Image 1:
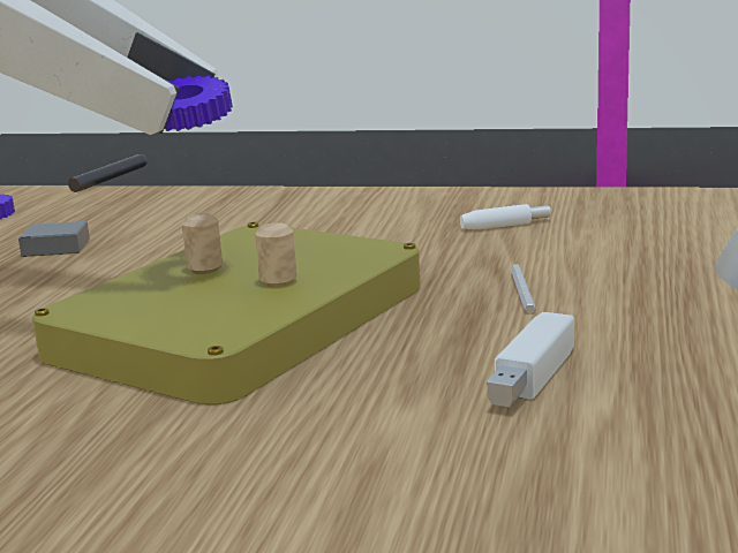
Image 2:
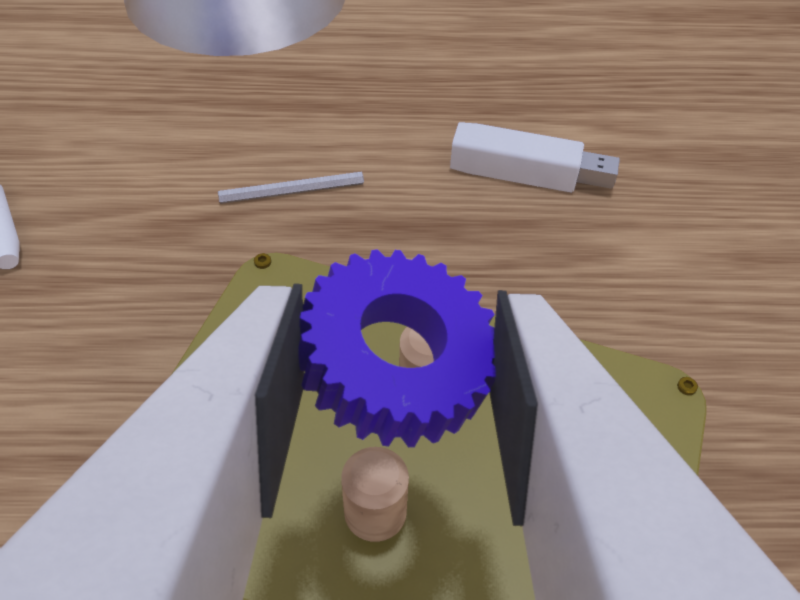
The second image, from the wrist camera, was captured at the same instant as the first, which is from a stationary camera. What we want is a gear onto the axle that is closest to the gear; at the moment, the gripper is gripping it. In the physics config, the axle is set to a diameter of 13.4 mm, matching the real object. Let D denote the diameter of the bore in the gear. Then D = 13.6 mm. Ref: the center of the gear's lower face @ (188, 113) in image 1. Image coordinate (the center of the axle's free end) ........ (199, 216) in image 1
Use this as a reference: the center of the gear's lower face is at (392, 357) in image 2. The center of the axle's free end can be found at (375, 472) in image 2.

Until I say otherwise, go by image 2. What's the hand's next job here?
Swing the gear's back end 13° to the left, pivoting on its lower end. Move the gear 0.3 cm to the left and 0.1 cm nearer to the camera. Then slide it straight on.
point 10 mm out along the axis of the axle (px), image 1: (196, 190)
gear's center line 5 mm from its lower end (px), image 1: (185, 99)
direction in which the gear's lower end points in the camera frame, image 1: [0.11, 0.85, 0.51]
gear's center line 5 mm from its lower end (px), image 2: (399, 339)
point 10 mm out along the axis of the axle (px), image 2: (374, 449)
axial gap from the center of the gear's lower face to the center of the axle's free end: 3.9 cm
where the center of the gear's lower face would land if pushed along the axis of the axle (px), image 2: (390, 466)
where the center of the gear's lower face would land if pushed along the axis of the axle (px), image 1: (200, 218)
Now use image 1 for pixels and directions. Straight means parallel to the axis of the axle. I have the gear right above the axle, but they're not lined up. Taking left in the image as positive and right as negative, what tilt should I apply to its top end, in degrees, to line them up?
-5°
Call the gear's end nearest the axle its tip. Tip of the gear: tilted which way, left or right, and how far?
5° to the right
